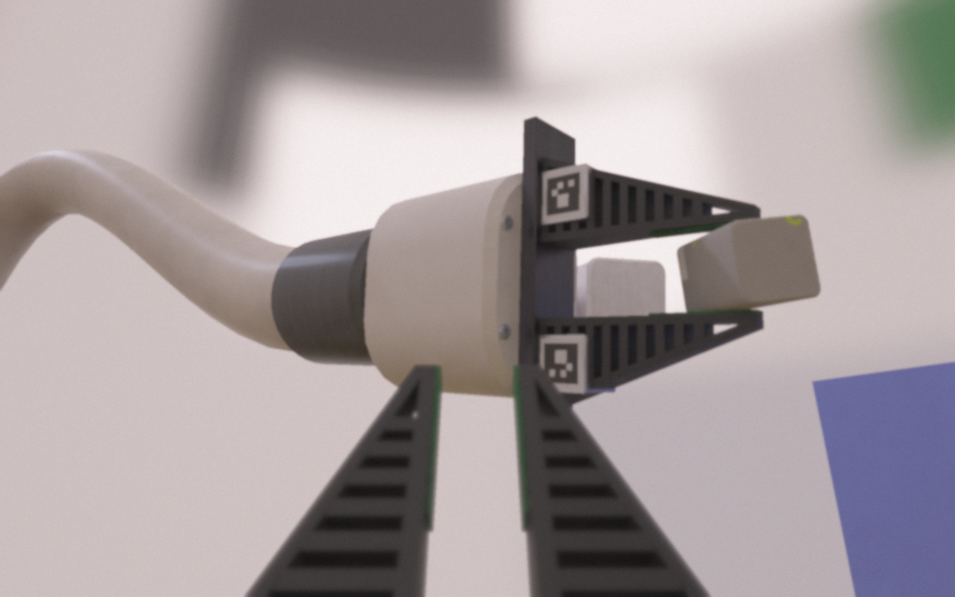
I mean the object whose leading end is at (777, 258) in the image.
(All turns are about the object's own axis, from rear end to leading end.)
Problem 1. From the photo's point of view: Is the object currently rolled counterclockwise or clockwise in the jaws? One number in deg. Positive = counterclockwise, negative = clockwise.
8.6
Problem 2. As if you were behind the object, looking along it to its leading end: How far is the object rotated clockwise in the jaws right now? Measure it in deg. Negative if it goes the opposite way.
8.6
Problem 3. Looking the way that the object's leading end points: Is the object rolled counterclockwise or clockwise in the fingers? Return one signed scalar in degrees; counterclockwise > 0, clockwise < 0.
-8.6
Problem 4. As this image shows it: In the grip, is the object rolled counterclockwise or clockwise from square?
counterclockwise
